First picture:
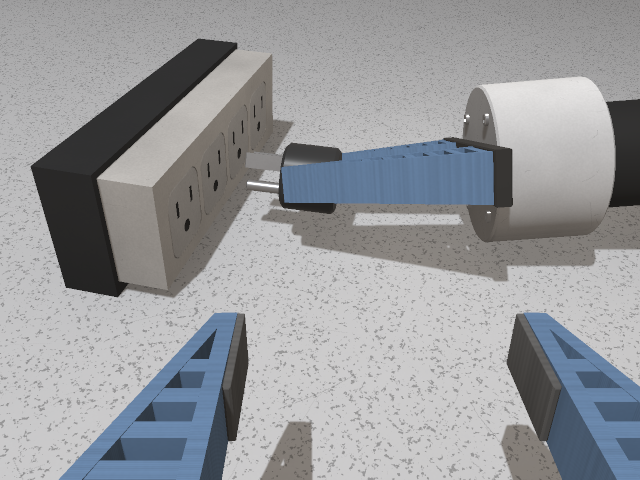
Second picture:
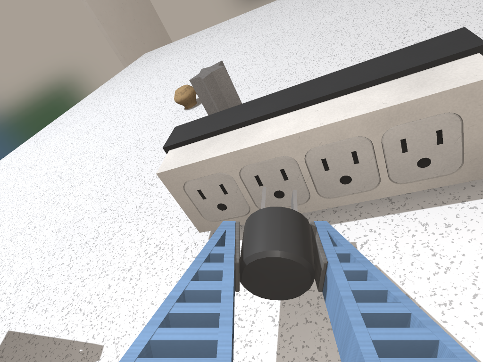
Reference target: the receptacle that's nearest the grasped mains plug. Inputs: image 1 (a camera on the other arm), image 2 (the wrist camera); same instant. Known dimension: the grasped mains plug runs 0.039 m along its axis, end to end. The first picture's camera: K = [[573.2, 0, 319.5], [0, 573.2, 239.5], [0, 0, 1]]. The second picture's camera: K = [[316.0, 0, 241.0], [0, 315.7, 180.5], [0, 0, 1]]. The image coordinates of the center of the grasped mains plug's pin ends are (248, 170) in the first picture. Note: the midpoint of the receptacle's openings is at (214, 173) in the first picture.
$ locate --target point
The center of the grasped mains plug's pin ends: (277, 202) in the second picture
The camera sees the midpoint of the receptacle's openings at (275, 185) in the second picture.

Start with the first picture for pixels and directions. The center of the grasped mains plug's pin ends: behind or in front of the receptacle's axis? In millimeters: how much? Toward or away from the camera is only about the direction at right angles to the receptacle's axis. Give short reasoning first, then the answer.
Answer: The first picture: tip at (248, 170), receptacle at (214, 173)
The second picture: tip at (277, 202), receptacle at (275, 185)
Let g be the gap along the axis, d the offset away from the first picture's camera, and s the offset downward in the first picture
s ≈ -3.4 mm
In the first picture it looks 14.0 mm out along the axis: 0.94 g + 0.34 d = 14.0
In the second picture it looks 1.9 mm across the axis (right is positive): 0.99 d - 0.12 s = 1.9
Solving: g = 14.3 mm, d = 1.5 mm
Final answer: behind, 1.5 mm

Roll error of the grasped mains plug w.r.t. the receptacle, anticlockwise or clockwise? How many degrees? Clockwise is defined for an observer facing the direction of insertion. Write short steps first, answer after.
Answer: Across its tip, its midline runs from (246, 189) to (250, 152)
Matched to the receptacle, that would run from (249, 187) to (247, 154)
So it's rolled about 25° clockwise
Final answer: clockwise, 25°

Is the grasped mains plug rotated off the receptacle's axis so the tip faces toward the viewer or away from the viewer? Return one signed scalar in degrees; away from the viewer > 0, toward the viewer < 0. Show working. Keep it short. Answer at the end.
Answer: Tip at (248, 170)
10 mm back along its center line: (271, 173)
If it were straight, that would be at (270, 174)
The difference has a component of 0.2 px away from the viewer
At about 0.58 px/mm, that's 0.2 / 0.58 = 0.3 mm
Its rear end leans asin(0.3 / 10) = 2° that way, so its tip points toward the viewer
Final answer: -2

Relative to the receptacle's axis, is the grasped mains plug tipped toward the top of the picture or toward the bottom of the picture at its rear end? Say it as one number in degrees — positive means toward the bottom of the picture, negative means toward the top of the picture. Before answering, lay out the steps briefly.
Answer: Tip at (248, 170)
10 mm back along its center line: (271, 173)
If it were straight, that would be at (270, 174)
The difference has a component of 0.6 px toward the top of the picture
At about 2.33 px/mm, that's 0.6 / 2.33 = 0.3 mm
Its rear end leans asin(0.3 / 10) = 2° that way, so its tip points toward the bottom of the picture
Final answer: -2
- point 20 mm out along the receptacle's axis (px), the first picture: (258, 180)
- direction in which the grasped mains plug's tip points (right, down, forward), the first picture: [-0.98, -0.13, 0.11]
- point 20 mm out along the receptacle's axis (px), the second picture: (271, 216)
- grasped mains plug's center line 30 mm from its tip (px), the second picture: (276, 258)
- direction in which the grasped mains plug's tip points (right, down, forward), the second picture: [0.11, -0.63, 0.77]
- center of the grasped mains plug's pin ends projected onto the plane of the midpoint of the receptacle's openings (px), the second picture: (279, 181)
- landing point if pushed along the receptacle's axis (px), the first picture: (217, 166)

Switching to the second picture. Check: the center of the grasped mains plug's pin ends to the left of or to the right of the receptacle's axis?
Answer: right

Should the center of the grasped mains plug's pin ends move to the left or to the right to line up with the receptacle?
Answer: left
